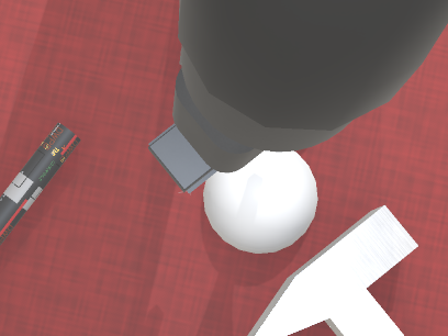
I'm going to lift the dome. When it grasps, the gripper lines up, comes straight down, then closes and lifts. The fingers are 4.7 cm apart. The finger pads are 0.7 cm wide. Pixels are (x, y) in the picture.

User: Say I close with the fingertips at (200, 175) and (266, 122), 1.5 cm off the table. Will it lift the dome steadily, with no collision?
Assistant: No.
